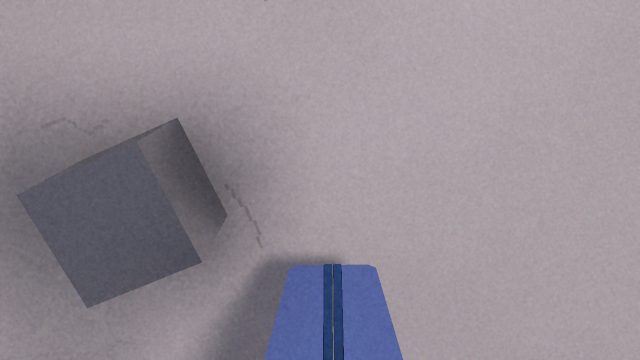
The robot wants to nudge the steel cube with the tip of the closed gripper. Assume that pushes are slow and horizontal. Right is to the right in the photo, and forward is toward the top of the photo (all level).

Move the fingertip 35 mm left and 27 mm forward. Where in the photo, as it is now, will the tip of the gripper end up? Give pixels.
(149, 139)

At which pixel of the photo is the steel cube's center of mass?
(135, 206)

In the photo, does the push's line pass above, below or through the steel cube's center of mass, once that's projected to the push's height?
Above it

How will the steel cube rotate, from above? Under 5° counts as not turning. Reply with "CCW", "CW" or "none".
CCW

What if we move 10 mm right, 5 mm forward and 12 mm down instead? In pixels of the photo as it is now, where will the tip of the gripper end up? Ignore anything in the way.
(375, 230)

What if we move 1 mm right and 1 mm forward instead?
(337, 266)

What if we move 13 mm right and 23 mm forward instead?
(404, 165)
